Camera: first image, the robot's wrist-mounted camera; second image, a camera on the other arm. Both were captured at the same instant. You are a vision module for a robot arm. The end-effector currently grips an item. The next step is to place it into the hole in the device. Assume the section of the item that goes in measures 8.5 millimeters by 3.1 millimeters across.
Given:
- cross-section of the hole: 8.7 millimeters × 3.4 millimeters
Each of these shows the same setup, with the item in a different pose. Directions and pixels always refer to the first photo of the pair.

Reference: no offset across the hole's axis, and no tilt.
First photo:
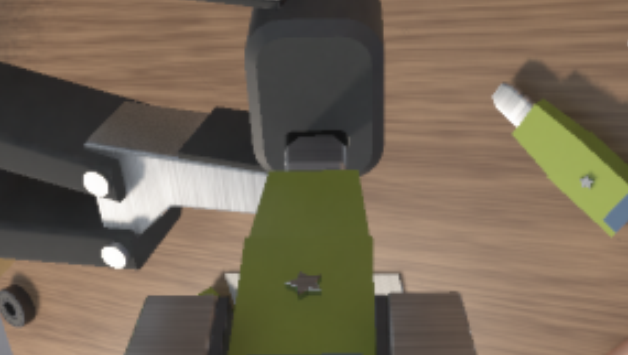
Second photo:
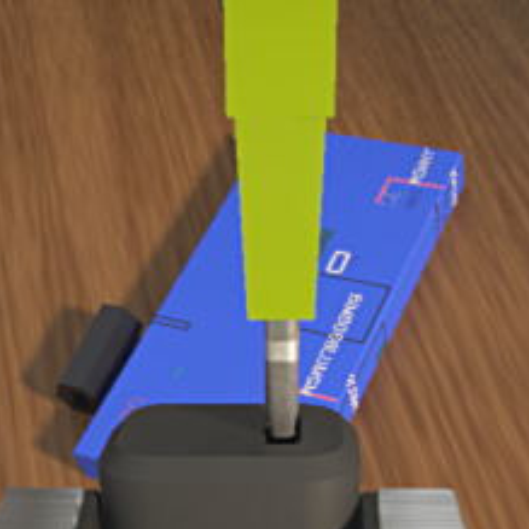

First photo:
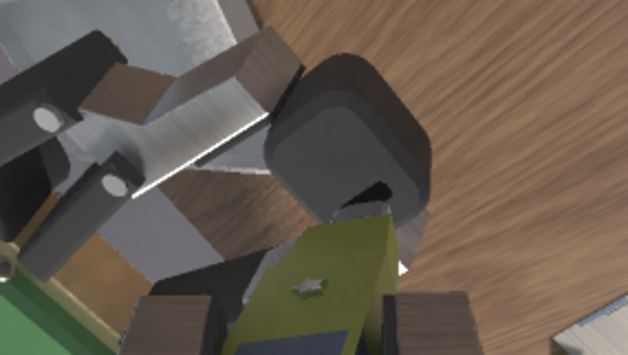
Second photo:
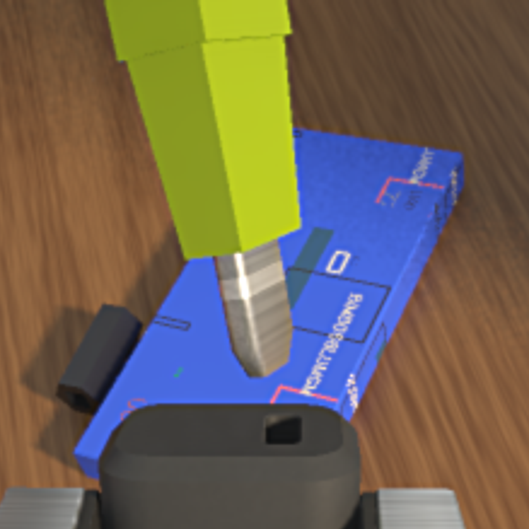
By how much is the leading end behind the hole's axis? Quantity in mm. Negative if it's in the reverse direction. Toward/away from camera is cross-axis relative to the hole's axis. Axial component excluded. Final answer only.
-1.9
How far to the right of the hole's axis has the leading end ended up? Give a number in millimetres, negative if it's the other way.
0.0
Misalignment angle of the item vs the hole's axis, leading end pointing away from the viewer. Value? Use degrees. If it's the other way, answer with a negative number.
8.8
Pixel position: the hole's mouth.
(366, 201)
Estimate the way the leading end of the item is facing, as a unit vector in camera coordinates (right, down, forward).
[0.16, -0.48, 0.86]

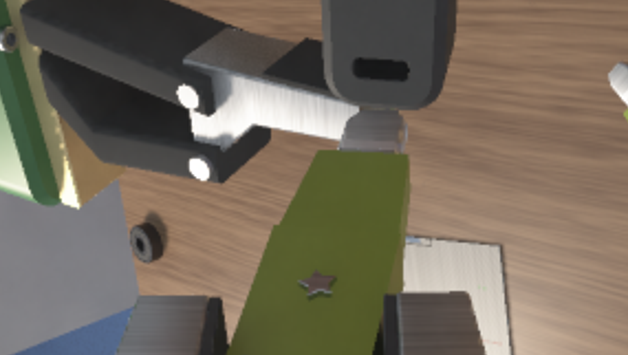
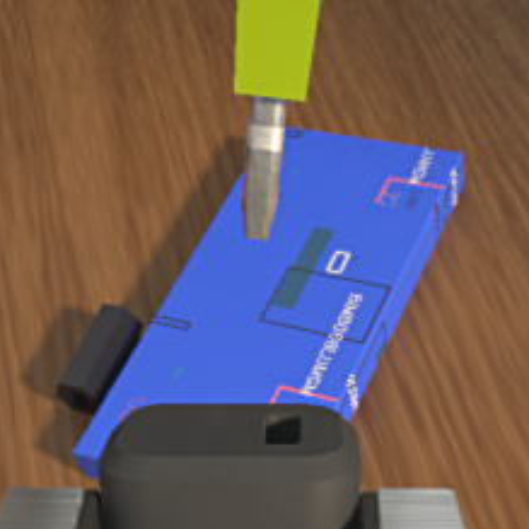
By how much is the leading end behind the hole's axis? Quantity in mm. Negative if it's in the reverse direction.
-3.3
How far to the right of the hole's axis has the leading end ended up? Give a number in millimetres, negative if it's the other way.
2.2
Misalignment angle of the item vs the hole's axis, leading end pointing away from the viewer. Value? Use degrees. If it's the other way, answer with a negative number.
-5.8
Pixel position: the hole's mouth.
(380, 70)
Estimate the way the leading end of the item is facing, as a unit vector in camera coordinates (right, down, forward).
[0.20, -0.76, 0.62]

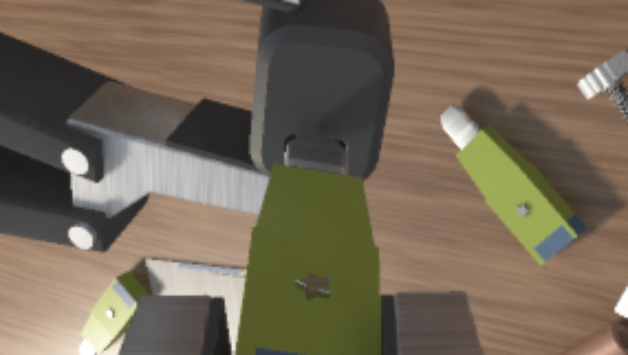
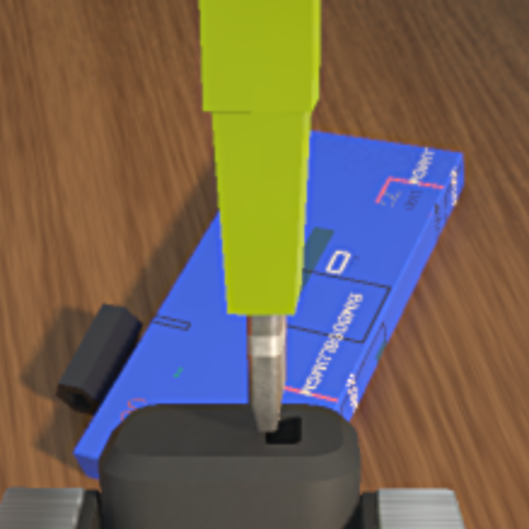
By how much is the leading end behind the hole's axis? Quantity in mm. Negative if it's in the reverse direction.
-1.4
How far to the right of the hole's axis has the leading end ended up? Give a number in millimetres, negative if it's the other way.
0.2
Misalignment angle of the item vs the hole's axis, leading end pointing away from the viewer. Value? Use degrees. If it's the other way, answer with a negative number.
0.1
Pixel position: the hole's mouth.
(315, 148)
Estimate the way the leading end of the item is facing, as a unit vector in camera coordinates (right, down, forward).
[0.01, -0.69, 0.72]

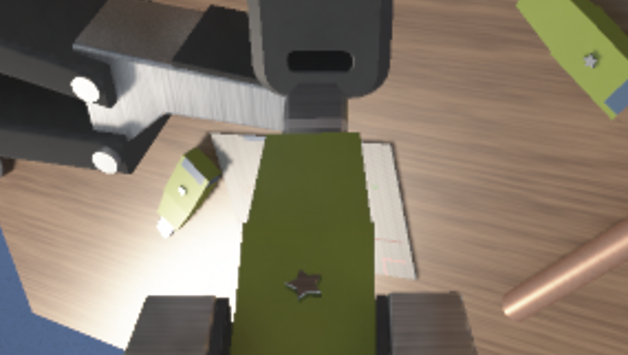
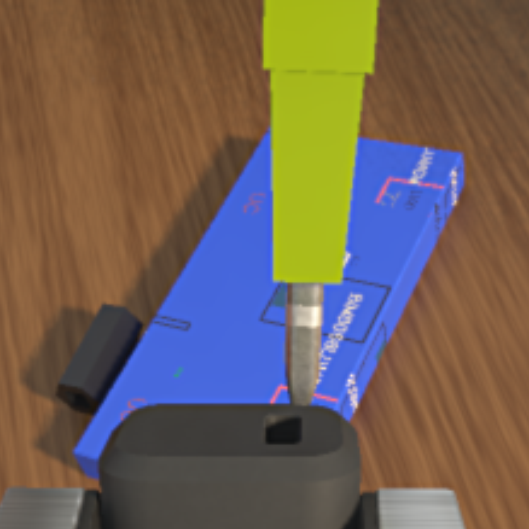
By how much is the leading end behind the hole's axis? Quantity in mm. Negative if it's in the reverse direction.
1.7
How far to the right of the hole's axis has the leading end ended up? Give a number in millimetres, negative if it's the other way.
-0.3
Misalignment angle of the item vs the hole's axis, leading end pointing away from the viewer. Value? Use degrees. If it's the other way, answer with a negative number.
-2.0
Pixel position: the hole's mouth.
(320, 62)
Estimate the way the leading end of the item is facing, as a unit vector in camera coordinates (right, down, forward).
[0.01, -0.83, 0.56]

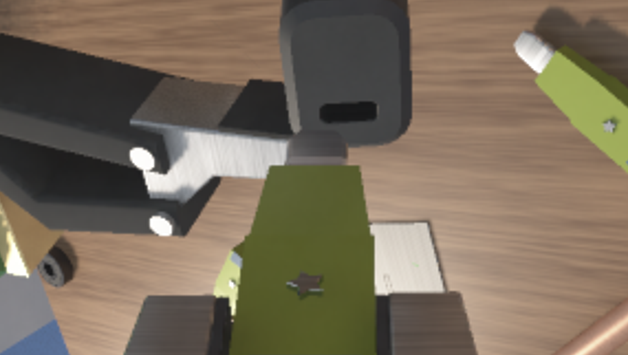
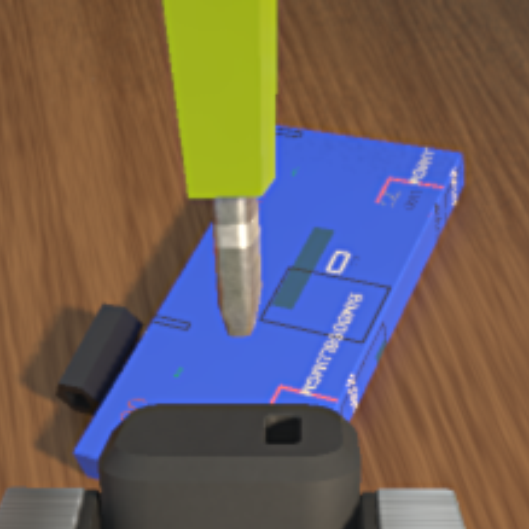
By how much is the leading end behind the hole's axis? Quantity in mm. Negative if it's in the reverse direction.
-3.0
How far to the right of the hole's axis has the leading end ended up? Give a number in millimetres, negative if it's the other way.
-4.5
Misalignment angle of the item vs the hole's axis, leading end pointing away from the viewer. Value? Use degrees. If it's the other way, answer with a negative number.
2.1
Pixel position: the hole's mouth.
(349, 112)
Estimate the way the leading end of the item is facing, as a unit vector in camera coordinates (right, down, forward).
[0.01, -0.71, 0.71]
